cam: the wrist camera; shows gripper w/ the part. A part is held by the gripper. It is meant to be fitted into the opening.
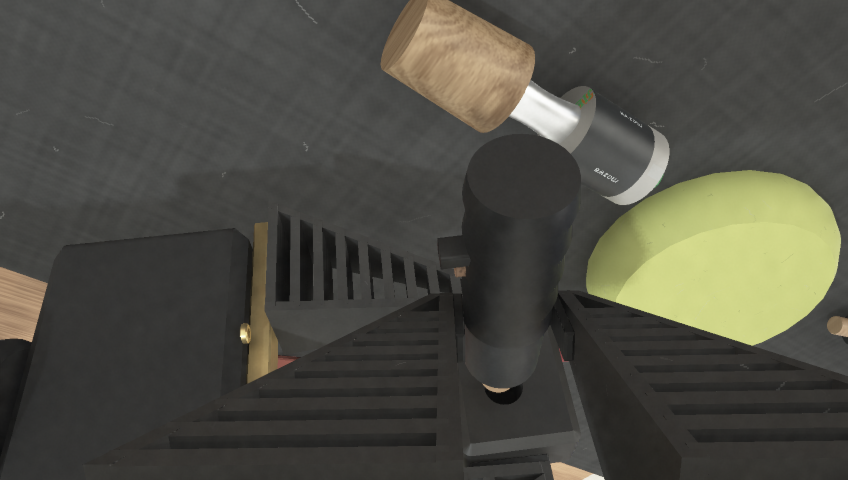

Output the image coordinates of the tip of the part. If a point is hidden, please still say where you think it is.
(497, 376)

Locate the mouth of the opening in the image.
(503, 386)

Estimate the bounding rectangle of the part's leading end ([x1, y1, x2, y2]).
[480, 360, 514, 392]

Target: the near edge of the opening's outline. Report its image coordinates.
(500, 404)

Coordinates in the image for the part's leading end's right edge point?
(514, 379)

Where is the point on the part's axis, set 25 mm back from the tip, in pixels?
(504, 324)

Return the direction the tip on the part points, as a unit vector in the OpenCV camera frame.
[0.04, 0.58, 0.81]

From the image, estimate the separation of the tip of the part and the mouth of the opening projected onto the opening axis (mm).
5.8

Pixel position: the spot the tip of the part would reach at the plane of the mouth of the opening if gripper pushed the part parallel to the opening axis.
(496, 386)

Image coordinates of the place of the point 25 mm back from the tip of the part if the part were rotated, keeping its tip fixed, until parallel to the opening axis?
(504, 324)

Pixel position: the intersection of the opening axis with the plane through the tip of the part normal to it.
(504, 376)

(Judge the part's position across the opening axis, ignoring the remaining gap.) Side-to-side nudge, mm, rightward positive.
1.7 mm
